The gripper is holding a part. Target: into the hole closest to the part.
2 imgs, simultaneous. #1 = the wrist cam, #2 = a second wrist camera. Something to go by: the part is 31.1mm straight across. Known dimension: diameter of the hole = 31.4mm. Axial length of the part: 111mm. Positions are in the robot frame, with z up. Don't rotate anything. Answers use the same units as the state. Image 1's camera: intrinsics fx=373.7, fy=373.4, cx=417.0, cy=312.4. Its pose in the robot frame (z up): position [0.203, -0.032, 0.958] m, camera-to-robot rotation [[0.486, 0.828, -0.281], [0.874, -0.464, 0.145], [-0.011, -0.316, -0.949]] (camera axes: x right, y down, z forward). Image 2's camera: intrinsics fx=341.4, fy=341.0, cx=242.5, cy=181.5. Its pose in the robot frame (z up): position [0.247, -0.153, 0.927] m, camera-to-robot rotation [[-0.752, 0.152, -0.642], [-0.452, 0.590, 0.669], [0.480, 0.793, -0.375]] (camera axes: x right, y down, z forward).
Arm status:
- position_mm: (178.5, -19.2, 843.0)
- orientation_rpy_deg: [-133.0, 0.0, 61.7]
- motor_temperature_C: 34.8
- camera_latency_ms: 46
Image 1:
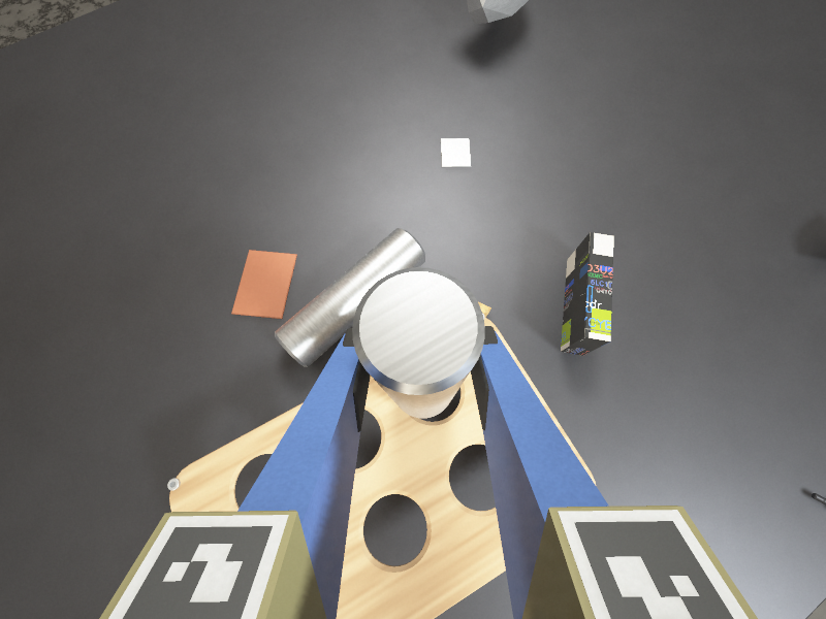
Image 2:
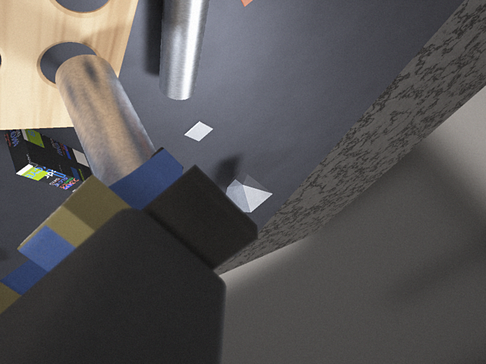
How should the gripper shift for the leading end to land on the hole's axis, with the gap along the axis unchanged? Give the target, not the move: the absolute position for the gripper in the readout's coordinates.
(181.7, -15.2, 843.0)
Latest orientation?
[-133.0, 0.0, 61.7]
